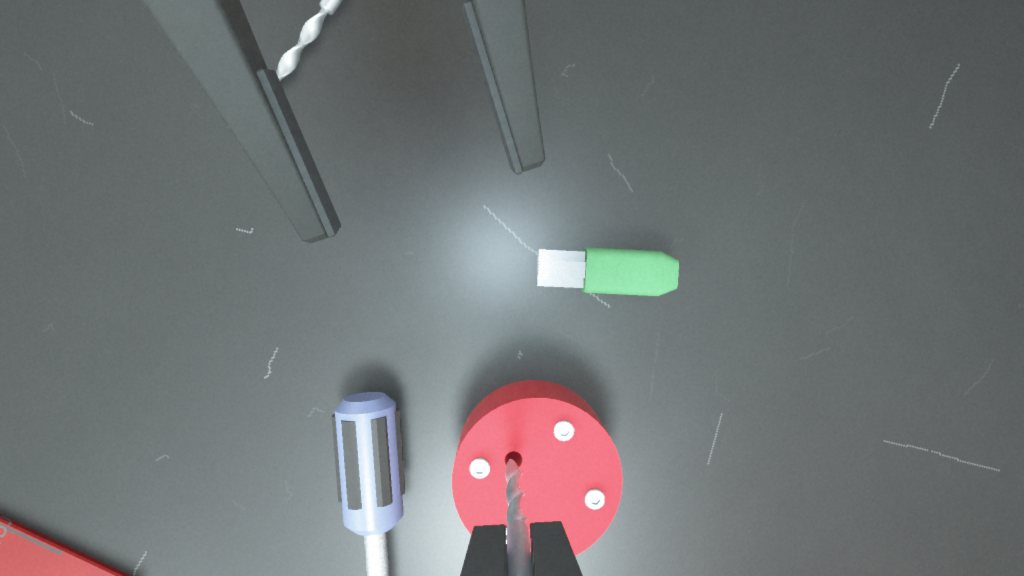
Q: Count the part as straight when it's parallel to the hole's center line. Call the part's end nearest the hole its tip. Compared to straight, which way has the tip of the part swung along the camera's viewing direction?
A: Toward the camera
